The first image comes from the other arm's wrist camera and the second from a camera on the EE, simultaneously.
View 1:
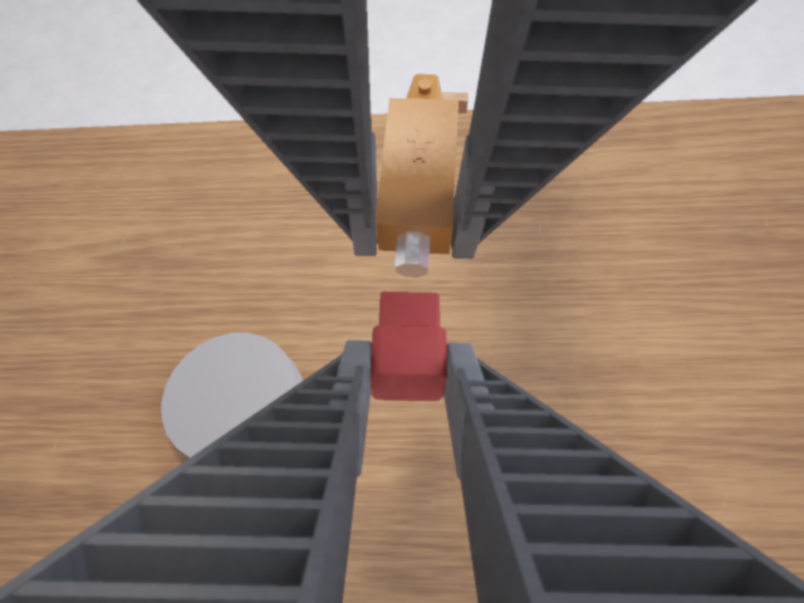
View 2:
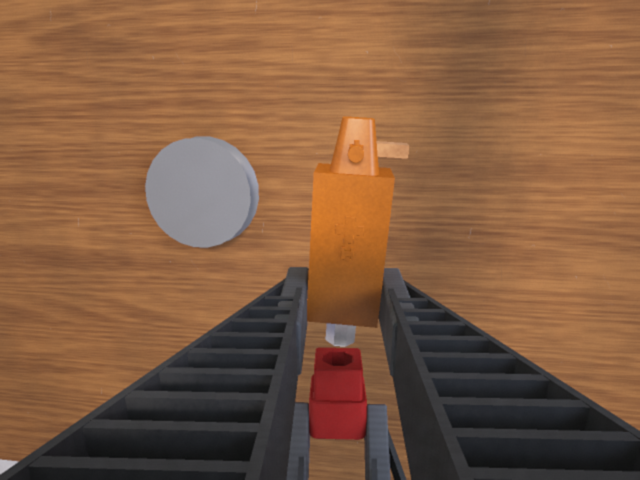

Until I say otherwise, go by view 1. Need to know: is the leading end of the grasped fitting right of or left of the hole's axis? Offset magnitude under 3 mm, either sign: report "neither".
neither
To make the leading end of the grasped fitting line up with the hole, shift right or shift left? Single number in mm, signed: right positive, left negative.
-0.6
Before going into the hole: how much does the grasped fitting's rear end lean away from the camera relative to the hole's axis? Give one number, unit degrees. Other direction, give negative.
-8
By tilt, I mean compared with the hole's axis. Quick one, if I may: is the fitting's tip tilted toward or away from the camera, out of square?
Away
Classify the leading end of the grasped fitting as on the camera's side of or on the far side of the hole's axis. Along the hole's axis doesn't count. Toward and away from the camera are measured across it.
camera's side
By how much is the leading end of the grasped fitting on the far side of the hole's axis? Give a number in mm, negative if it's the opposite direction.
-4.0
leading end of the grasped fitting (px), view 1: x=411, y=270
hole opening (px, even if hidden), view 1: x=408, y=305
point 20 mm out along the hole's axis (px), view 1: x=409, y=246
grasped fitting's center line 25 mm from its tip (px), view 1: x=417, y=194
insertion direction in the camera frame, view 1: [-0.02, 0.86, -0.50]
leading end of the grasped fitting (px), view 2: x=340, y=338
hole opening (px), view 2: x=338, y=358
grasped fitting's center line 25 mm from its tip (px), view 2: x=346, y=266
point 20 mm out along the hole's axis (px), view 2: x=339, y=301
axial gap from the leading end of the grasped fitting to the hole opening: 9.0 mm
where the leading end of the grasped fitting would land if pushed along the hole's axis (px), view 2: x=339, y=364
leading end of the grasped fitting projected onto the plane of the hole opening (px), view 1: x=411, y=298
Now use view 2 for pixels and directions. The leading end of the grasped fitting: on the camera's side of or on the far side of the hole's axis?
camera's side
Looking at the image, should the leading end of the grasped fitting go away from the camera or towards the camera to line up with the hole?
away
